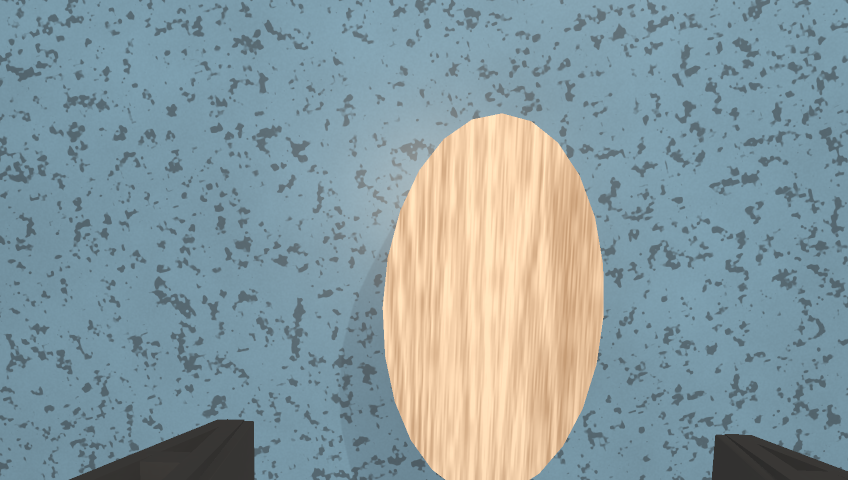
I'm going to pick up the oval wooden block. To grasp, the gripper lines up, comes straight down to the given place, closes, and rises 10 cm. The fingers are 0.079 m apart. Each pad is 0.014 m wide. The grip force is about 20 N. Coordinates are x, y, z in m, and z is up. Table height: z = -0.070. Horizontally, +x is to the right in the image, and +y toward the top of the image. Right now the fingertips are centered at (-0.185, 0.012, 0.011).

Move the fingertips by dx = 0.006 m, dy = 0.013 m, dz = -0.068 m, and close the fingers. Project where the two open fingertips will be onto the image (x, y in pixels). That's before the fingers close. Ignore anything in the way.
(348, 302) and (619, 310)

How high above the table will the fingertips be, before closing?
0.014 m

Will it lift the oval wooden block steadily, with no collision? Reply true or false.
true
